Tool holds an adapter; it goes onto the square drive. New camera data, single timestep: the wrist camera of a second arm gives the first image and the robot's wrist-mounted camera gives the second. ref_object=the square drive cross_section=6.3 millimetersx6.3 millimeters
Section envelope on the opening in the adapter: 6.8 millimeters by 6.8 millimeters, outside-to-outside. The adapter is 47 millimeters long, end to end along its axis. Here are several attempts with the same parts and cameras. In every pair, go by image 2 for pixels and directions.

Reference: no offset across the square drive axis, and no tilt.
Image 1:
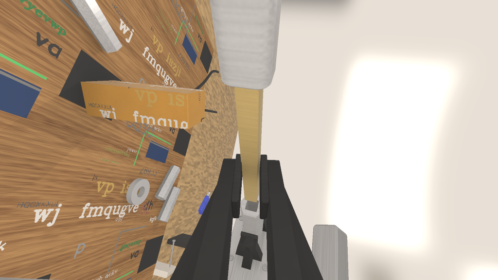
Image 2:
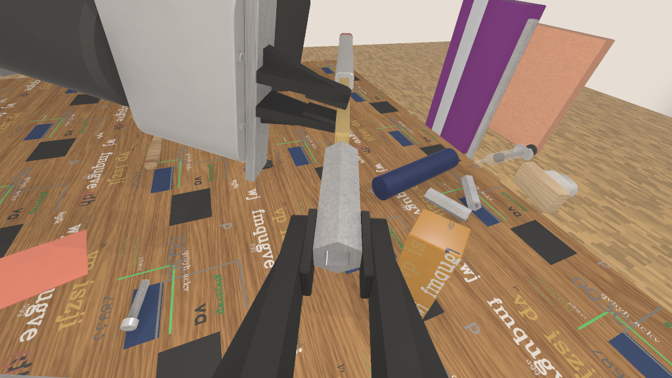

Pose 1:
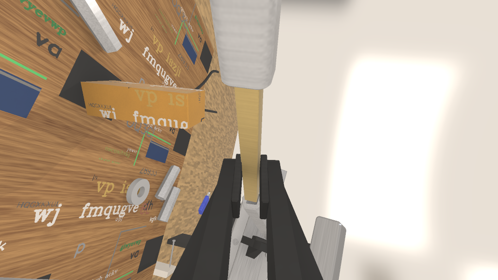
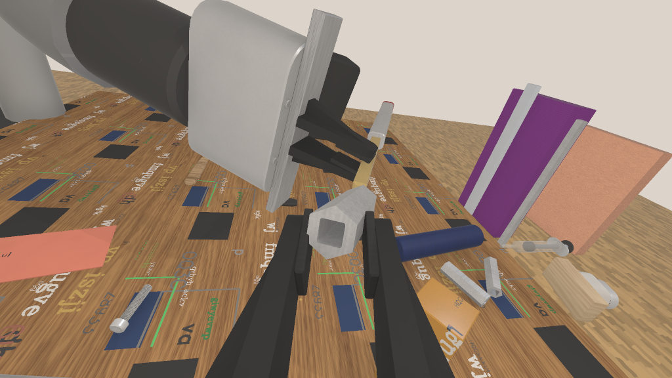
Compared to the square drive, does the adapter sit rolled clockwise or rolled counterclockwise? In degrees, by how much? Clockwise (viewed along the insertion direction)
Counterclockwise, 4 degrees
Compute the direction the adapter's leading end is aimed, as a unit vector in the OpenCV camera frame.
[0.25, -0.13, 0.96]
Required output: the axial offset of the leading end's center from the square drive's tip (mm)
9.0 mm

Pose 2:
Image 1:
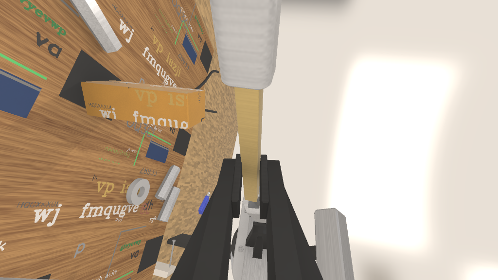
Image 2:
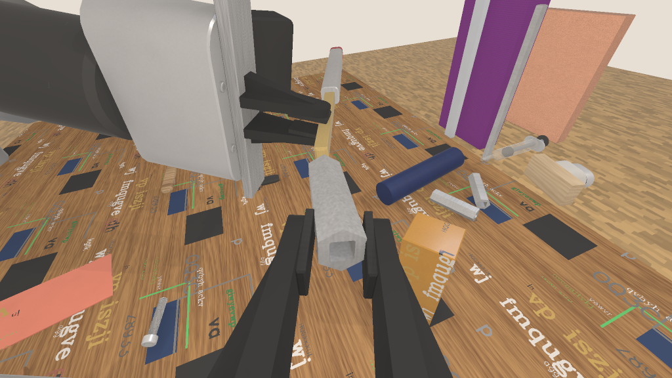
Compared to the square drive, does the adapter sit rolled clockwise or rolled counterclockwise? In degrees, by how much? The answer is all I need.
Clockwise, 6 degrees
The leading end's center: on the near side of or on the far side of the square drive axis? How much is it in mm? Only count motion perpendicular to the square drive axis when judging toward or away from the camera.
Near side, 1.1 mm
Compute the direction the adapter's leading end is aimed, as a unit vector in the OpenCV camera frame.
[-0.14, -0.50, 0.85]
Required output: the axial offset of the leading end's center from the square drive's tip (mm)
13.1 mm
